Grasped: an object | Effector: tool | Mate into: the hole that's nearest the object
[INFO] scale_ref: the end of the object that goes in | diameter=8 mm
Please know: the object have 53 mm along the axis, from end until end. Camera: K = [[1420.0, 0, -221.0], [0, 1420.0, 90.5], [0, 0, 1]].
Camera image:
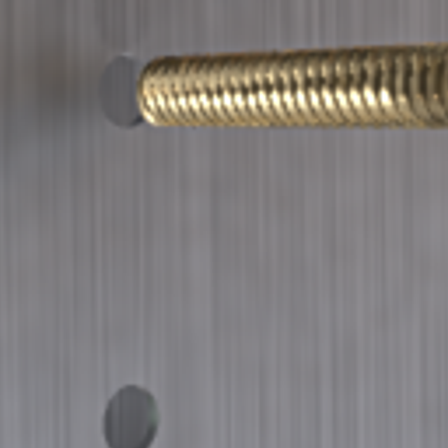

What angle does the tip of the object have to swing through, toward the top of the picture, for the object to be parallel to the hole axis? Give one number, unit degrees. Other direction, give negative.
0
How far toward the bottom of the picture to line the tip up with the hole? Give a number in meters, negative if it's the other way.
0.0000
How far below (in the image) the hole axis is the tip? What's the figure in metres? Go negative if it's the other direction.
0.0000
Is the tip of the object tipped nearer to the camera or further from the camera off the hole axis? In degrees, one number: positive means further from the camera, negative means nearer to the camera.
0
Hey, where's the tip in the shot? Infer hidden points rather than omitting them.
(160, 91)
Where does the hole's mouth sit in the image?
(126, 91)
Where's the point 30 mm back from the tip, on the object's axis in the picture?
(393, 86)
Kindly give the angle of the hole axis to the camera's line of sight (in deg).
43°
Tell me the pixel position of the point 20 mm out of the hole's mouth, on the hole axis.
(263, 90)
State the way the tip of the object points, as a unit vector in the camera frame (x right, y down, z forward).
[-0.48, 0.01, 0.88]
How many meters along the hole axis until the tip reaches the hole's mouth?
0.0054 m
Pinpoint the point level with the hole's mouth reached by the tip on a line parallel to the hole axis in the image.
(126, 91)
